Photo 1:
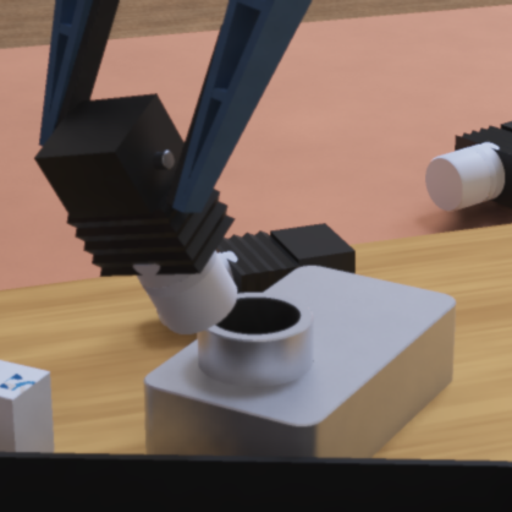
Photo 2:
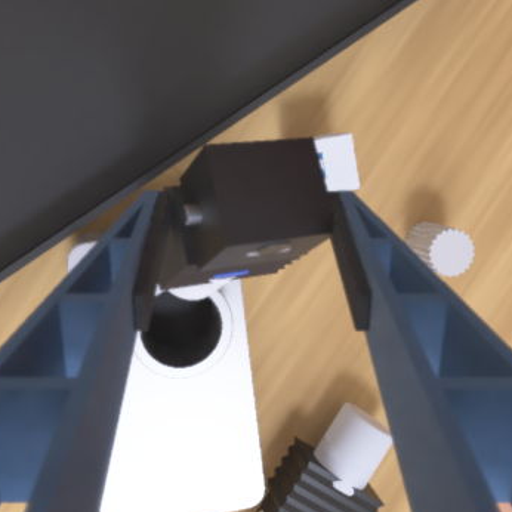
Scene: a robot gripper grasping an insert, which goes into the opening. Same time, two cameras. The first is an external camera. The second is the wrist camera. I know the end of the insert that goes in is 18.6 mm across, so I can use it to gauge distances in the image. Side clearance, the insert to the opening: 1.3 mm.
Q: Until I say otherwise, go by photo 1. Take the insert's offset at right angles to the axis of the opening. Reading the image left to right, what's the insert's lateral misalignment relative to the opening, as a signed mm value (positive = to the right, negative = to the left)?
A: -13 mm

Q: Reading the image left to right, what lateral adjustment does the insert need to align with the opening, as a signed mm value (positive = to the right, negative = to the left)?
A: +13 mm

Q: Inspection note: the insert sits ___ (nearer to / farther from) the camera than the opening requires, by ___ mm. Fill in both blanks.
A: Nearer to, 14 mm

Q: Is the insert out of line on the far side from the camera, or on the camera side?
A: On the camera side, 14 mm.

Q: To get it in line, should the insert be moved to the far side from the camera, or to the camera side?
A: To the far side from the camera, 14 mm.

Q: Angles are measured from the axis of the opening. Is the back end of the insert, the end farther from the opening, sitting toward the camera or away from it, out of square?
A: Toward the camera

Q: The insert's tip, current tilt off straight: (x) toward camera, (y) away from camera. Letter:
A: y

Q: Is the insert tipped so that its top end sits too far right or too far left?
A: left
